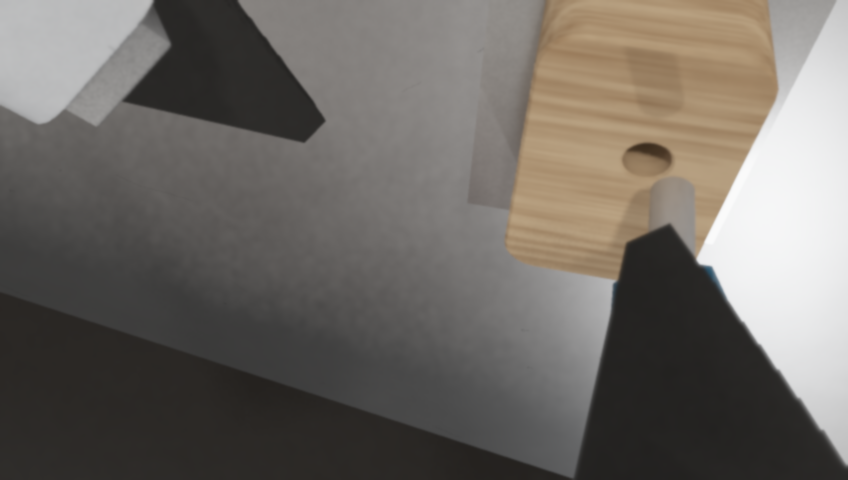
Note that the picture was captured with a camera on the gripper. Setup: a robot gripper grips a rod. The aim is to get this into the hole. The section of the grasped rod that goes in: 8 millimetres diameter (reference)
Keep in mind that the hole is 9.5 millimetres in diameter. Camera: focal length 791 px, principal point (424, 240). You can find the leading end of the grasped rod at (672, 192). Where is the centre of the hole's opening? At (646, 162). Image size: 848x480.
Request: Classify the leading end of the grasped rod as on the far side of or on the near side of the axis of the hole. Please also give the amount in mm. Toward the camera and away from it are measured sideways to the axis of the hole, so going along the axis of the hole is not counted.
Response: 1.8 mm to the near side
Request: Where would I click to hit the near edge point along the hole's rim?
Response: (646, 144)
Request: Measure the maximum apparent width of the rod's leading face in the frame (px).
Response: 45
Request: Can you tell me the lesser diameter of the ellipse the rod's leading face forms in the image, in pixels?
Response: 30
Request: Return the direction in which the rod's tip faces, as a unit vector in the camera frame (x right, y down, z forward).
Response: [0.21, -0.74, 0.64]
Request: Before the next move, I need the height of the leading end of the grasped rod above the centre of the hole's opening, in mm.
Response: 9.7
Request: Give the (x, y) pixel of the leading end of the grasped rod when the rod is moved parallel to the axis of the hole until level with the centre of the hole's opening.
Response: (672, 155)
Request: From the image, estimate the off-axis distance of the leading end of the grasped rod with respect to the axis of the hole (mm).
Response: 5.1
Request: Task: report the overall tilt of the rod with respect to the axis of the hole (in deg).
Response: 2
